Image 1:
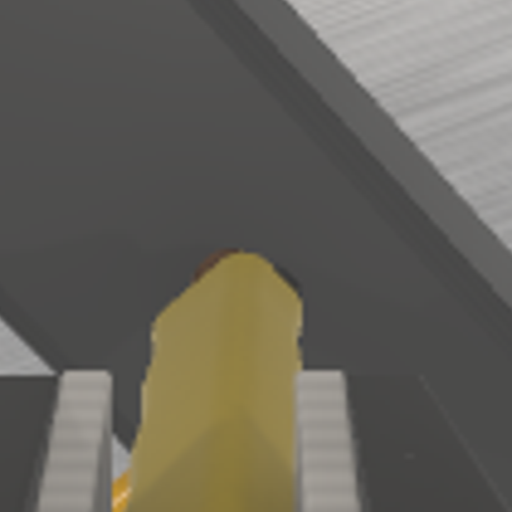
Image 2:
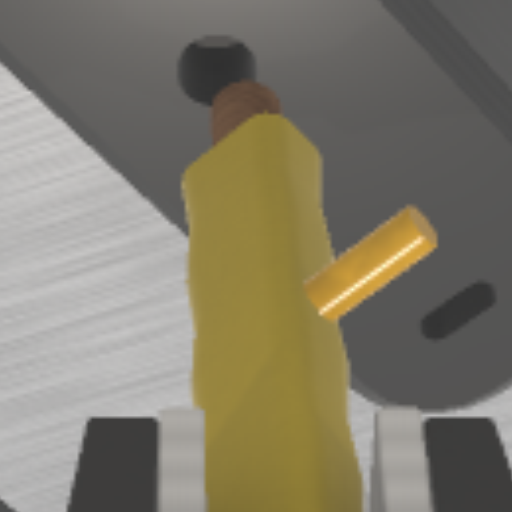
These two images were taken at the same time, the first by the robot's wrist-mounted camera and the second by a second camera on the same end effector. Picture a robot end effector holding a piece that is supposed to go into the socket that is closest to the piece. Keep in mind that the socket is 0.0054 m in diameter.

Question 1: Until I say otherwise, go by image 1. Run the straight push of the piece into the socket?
Not yet. Shift the piece 2 mm right and 2 mm away from the camera. Then push it straight in.
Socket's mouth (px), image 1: [261, 305]
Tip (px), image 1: [231, 285]
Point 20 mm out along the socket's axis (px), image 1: [265, 406]
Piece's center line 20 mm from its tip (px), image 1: [221, 391]
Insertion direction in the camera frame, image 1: [0.00, -0.33, 0.95]
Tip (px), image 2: [245, 111]
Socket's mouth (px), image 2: [217, 71]
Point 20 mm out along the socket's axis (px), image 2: [220, 243]
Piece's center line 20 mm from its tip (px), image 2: [260, 283]
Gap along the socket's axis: 2 mm
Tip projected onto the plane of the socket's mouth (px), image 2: [245, 95]
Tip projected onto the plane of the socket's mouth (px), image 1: [231, 276]
